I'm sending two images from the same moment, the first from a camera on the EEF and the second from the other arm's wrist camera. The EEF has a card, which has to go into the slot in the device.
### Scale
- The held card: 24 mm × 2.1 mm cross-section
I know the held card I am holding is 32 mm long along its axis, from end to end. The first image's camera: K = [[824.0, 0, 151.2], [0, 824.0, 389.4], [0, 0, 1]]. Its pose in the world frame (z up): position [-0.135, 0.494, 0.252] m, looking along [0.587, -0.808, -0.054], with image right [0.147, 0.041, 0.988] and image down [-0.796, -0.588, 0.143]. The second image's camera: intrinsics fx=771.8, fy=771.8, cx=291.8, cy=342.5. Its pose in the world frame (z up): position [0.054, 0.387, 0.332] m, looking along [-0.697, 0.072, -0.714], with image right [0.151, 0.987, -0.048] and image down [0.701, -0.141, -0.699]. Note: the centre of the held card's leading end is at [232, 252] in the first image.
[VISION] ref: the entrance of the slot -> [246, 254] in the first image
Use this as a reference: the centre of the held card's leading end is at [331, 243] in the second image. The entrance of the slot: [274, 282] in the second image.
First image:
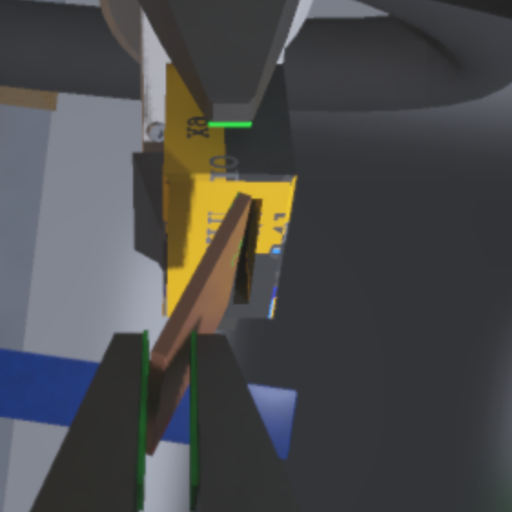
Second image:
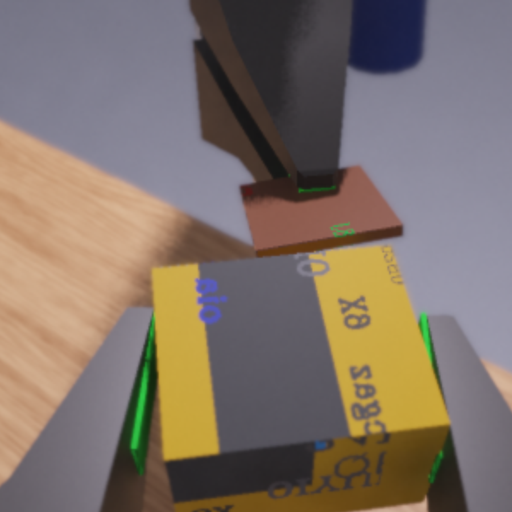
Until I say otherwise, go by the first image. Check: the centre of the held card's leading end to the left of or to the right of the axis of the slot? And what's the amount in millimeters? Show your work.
Leading end at [232, 252], slot at [246, 254]
Gap along the axis ≈ 10.2 mm
Pushed straight in, it lands at [230, 207]
Its miss has a component of 13.4 px to the left
Scale that way ≈ 6.06 px/mm
Offset = 13.4 / 6.06 = 2.2 mm
Answer: 2.2 mm left
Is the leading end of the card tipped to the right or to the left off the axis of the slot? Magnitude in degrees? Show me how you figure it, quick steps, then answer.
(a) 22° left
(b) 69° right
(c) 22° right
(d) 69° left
Leading end at [232, 252]
30 mm back along its center line: [157, 398]
If it were straight, that would be at [240, 413]
The difference has a component of 82.3 px to the left
At about 7.51 px/mm, that's 82.3 / 7.51 = 11.0 mm
Its back end leans asin(11.0 / 30) = 22° that way, so its leading end points to the right
Answer: c
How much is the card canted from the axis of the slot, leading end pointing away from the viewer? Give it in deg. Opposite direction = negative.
3
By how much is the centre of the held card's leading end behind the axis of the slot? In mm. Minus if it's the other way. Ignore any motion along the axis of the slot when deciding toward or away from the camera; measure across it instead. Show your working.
The first image: leading end at [232, 252], slot at [246, 254]
The second image: leading end at [331, 243], slot at [274, 282]
Let g be the gap along the axis, d the offset away from the first image's camera, and s the offset to the right in the first image
s ≈ -2.2 mm
In the first image it looks -0.6 mm out along the axis: 0.7 g + 0.71 d + 0.01 s = -0.6
In the second image it looks 10.0 mm across the axis (right is positive): -0.97 d + 0.24 s = 10.0
Solving: g = 10.2 mm, d = -10.9 mm
Answer: -10.9
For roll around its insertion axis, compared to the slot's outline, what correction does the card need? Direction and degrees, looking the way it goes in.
Counterclockwise 5°
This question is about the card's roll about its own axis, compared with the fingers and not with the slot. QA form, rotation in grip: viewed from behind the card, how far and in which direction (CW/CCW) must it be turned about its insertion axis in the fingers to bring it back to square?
5° CCW
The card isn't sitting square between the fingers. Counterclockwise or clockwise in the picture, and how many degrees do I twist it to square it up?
Counterclockwise, 5°
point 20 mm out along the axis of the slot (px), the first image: [252, 345]
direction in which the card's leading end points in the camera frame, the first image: [0.39, -0.74, 0.54]
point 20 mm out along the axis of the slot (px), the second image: [257, 192]
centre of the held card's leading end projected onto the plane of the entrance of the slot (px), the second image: [343, 290]
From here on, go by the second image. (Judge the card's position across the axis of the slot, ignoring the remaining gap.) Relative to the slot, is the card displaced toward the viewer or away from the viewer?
Away from the viewer
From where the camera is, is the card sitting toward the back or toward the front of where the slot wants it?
back
